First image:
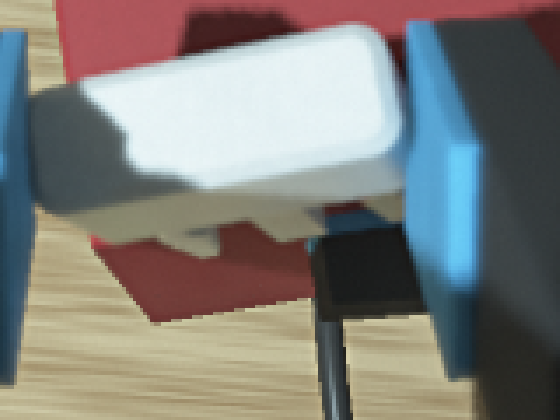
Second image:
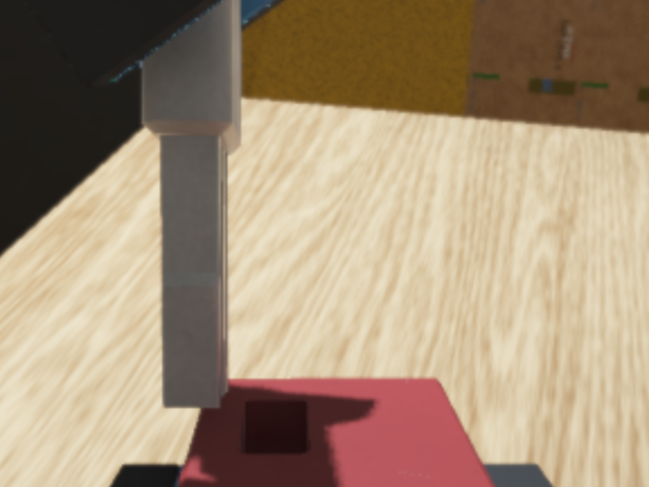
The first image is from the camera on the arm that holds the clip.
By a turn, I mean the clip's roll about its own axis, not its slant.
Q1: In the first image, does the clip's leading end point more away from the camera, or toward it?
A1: Away
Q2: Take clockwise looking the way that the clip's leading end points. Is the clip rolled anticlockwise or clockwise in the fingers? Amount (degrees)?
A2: Anticlockwise, 8°
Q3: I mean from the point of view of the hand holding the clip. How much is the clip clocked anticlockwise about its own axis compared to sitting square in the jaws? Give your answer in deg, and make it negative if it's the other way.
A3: 8
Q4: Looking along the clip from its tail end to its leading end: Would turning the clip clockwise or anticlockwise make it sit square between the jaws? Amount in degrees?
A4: Clockwise, 8°
